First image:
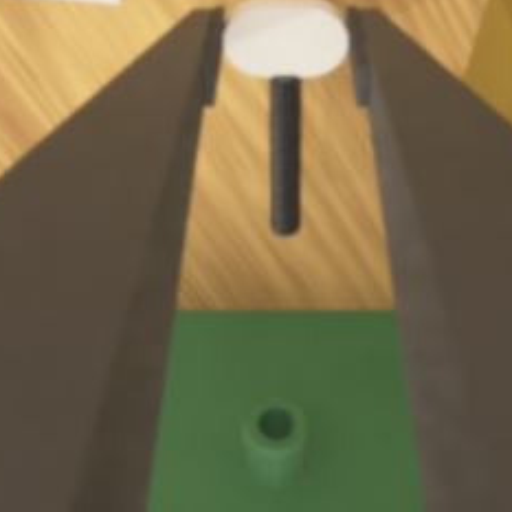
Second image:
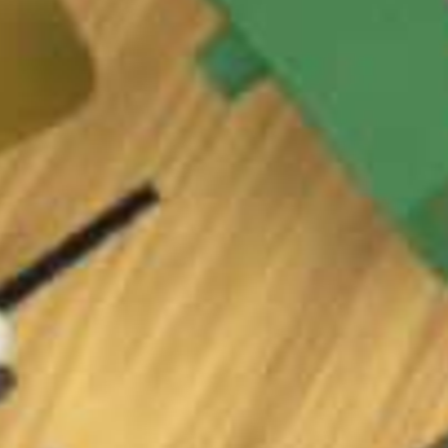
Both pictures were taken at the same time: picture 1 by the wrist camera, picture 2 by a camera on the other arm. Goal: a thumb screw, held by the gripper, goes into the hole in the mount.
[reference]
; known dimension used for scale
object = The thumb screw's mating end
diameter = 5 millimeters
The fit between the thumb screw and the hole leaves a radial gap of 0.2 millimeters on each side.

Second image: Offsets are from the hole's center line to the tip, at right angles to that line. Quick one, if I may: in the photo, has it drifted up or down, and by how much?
Down, 9.1 mm
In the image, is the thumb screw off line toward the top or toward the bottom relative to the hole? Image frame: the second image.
Toward the bottom
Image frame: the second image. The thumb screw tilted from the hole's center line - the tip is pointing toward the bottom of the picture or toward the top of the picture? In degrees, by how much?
0°
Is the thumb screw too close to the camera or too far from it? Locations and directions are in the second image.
Too far
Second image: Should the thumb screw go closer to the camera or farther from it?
Closer
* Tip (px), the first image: (285, 226)
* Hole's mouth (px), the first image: (276, 422)
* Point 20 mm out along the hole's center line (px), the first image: (275, 333)
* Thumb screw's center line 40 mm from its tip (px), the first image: (285, 23)
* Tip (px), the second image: (155, 188)
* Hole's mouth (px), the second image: (207, 80)
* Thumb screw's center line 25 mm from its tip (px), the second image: (28, 281)
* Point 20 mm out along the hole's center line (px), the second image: (98, 157)
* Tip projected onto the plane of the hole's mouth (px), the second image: (243, 125)
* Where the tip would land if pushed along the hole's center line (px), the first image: (285, 303)
